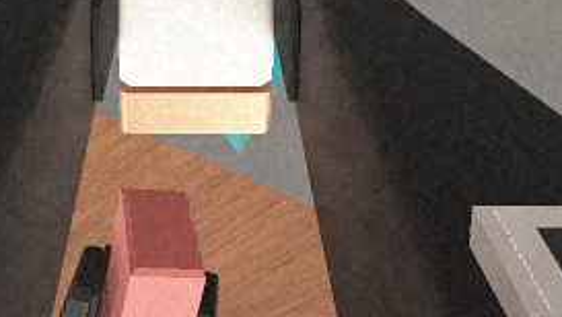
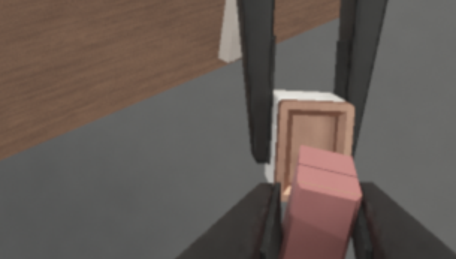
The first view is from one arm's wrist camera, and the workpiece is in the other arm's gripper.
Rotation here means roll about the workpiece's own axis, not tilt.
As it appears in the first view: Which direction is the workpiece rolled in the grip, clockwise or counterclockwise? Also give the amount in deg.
counterclockwise, 14 degrees

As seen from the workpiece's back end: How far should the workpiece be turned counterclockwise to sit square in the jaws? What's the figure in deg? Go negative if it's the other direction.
14

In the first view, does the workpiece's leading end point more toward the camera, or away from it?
toward

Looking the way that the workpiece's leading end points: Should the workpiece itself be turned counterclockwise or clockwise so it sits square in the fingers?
counterclockwise

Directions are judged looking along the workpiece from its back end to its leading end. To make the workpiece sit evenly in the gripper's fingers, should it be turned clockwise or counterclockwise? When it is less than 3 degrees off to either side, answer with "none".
counterclockwise
